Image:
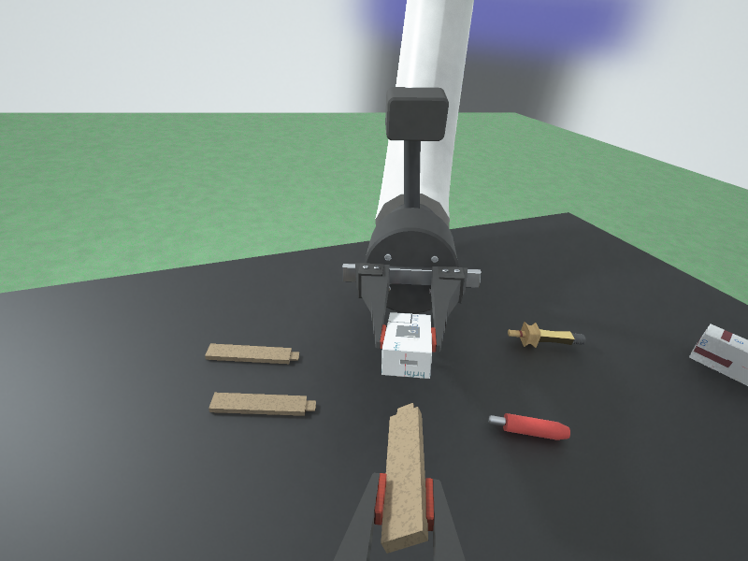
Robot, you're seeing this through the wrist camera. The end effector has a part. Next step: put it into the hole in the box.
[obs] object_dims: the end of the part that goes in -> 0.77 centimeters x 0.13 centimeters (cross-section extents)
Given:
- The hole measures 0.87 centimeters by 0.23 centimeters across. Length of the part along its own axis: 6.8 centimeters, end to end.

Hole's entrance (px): [408, 362]
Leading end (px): [405, 406]
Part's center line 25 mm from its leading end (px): [405, 443]
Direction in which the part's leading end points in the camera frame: [0.08, -0.27, 0.96]
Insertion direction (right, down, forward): [0.12, -0.27, 0.95]
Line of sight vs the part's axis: 33°
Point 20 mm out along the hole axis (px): [406, 382]
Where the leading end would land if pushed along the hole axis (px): [408, 370]
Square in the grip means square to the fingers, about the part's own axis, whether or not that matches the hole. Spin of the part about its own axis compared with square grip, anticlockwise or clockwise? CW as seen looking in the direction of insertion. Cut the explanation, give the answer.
Anticlockwise
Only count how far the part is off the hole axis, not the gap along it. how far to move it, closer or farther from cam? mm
closer, 4.2 mm
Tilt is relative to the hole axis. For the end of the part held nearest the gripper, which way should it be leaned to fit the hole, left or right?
left
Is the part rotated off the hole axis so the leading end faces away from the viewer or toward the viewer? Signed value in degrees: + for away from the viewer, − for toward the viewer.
0
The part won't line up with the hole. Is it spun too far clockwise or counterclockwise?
It's spun 27° too far counterclockwise.
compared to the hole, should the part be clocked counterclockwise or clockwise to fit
clockwise
